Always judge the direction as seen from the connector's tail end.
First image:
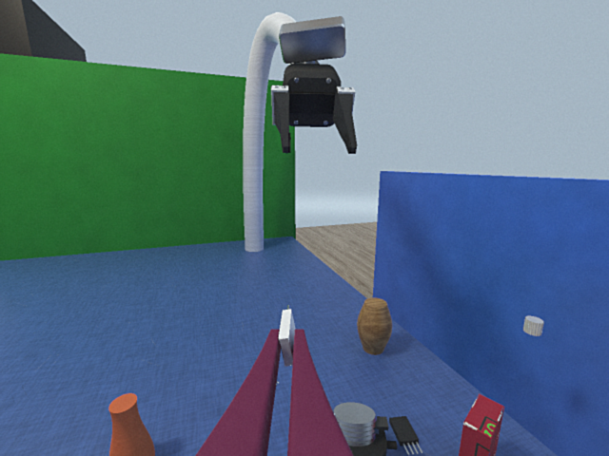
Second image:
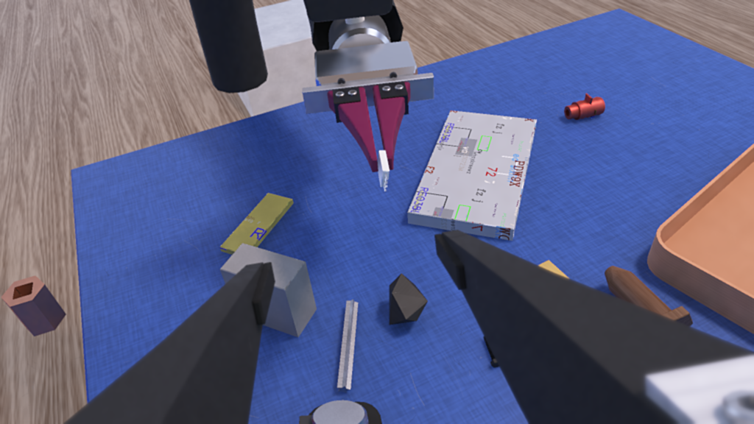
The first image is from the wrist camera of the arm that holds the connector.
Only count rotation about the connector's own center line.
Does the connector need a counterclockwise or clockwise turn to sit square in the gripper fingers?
clockwise
